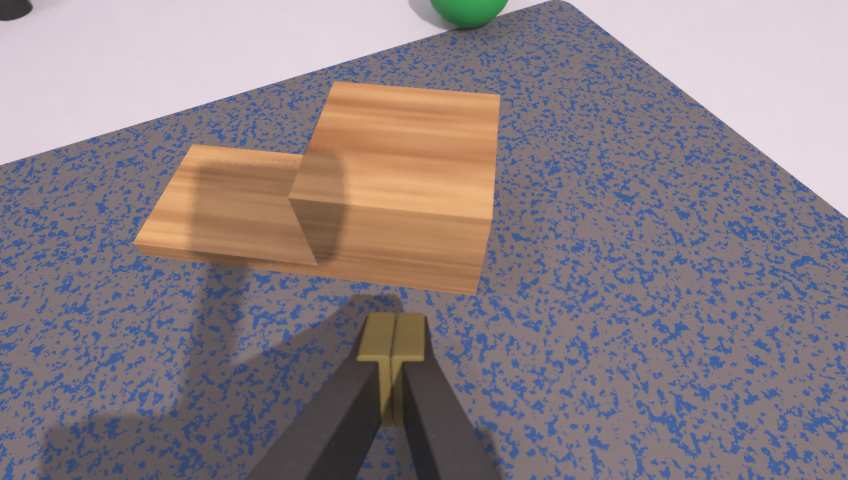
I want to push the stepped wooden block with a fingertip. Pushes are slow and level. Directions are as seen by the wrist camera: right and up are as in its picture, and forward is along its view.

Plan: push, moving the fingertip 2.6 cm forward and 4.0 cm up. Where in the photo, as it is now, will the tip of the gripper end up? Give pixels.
(402, 223)

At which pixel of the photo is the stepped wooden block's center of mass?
(374, 194)

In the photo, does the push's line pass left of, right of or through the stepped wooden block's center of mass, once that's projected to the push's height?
Right of it

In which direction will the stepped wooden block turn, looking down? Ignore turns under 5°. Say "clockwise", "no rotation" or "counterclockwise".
counterclockwise
